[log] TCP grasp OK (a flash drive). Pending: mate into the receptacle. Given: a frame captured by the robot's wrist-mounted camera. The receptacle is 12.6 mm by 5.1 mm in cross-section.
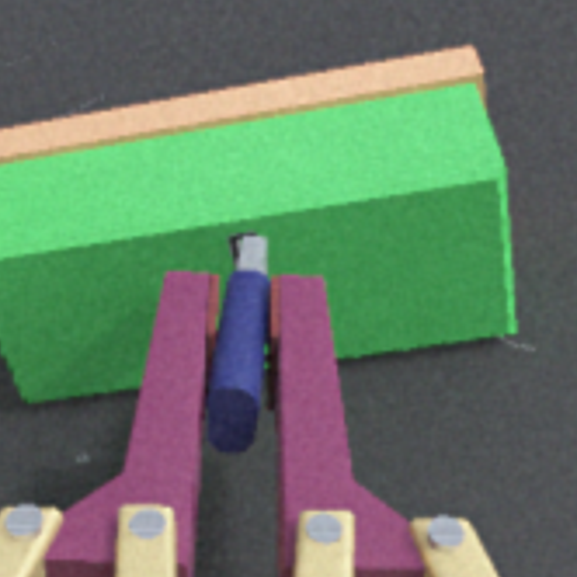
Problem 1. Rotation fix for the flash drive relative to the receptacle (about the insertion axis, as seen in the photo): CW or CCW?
CCW
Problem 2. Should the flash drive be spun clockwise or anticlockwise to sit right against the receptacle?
anticlockwise
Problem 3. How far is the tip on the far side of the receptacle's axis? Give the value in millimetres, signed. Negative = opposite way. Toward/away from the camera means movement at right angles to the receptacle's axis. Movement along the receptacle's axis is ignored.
-5.2
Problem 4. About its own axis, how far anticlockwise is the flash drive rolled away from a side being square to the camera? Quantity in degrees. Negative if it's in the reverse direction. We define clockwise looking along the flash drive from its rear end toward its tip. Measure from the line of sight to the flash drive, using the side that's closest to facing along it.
5
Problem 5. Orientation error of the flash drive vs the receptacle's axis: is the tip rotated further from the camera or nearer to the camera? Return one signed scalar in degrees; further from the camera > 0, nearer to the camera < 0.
3
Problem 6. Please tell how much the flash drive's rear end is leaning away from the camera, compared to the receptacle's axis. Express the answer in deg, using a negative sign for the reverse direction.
-3
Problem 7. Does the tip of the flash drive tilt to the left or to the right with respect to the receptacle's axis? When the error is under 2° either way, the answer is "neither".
right
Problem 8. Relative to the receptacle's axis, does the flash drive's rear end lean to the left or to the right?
left
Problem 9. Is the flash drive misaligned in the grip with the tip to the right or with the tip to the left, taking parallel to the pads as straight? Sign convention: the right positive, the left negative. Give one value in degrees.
4
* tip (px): (253, 263)
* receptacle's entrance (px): (248, 260)
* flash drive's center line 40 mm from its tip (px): (233, 406)
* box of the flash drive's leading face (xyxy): [240, 235, 266, 290]
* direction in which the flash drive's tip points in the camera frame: [0.07, -0.53, 0.85]
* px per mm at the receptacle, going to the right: 5.1
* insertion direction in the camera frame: [0.00, -0.58, 0.81]
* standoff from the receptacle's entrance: 7.8 mm
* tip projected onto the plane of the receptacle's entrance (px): (254, 238)
